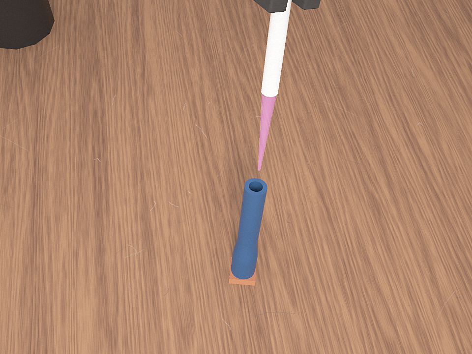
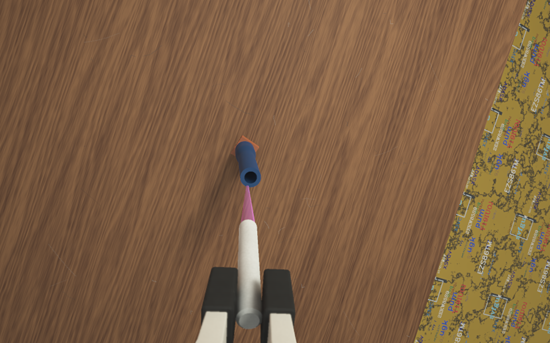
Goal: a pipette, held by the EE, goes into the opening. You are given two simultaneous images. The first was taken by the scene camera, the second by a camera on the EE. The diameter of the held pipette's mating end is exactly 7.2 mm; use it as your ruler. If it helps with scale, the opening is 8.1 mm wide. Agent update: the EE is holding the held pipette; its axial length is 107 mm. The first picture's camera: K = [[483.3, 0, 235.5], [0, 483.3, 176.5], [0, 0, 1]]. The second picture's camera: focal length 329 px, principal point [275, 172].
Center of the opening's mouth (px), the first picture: [255, 186]
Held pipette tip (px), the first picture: [258, 169]
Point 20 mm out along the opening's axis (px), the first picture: [259, 161]
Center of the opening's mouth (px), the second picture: [250, 177]
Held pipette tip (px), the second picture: [247, 186]
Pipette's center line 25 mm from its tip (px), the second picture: [247, 204]
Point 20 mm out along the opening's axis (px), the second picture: [252, 187]
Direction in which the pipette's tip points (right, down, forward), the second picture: [-0.09, -0.35, 0.93]
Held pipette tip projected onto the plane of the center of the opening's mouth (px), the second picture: [246, 181]
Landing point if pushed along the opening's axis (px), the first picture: [257, 181]
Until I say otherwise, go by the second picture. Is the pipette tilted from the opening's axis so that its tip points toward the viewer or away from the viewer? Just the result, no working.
Toward
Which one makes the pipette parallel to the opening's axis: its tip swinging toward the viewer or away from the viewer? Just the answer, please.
Away
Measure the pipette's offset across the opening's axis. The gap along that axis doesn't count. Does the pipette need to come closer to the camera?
Yes.
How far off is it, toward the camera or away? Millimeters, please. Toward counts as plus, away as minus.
-2.2 mm
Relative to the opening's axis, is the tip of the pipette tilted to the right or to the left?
Right
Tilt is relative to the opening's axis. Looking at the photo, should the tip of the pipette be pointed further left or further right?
It should be pointed further left.
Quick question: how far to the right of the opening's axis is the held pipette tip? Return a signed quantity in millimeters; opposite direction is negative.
-3.1
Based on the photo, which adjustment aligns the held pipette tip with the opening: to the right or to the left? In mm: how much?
3.1 mm right
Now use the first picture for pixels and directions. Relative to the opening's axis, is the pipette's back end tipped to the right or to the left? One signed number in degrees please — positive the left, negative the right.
1
